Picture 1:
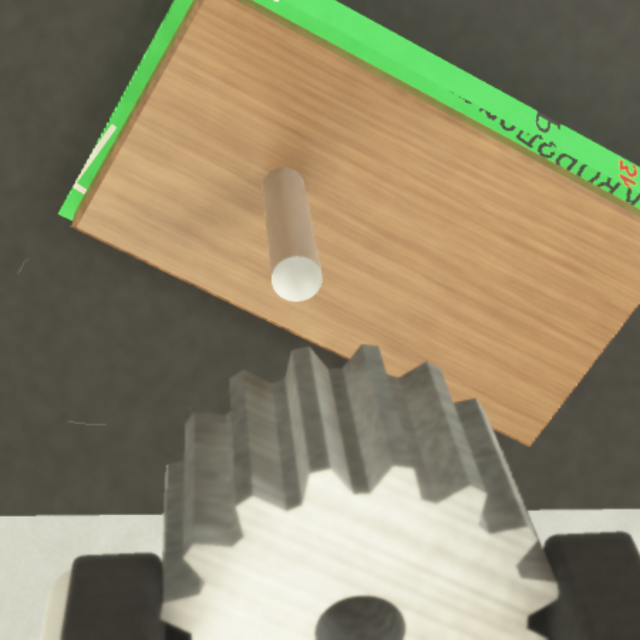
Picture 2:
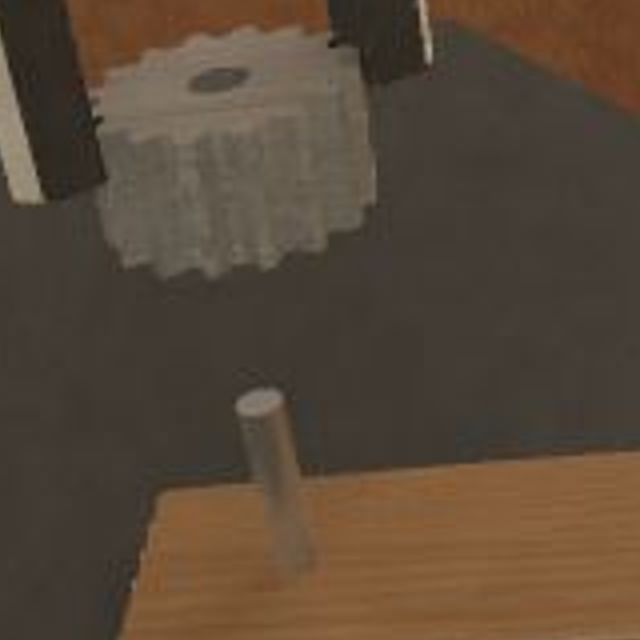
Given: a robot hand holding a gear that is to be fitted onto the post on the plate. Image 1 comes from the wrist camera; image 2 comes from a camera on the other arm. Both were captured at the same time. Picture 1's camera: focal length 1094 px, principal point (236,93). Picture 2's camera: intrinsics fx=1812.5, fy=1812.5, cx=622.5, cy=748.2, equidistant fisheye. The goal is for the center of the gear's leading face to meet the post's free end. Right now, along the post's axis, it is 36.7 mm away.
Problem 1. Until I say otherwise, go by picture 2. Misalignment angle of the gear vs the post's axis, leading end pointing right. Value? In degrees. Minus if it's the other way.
-1

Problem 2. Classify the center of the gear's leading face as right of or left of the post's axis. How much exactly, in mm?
Right, 4 mm

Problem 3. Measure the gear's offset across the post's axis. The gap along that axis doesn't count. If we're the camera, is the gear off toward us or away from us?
toward us

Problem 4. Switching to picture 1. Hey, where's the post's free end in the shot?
(296,279)

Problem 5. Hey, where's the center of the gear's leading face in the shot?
(335,490)

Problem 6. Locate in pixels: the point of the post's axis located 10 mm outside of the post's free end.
(302,315)

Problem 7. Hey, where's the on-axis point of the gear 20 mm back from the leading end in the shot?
(359,627)

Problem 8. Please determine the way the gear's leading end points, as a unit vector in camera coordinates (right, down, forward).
[-0.04, -0.34, 0.94]

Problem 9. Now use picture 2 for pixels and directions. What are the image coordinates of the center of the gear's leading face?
(242,209)

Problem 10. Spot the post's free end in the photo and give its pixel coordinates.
(259,402)

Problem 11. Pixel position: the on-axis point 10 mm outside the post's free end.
(247,348)

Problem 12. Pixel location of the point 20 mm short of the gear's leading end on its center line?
(218,83)

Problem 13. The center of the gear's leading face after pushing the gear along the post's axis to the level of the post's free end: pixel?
(287,418)

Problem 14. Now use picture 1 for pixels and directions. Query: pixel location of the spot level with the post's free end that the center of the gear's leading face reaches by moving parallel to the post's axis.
(308,322)
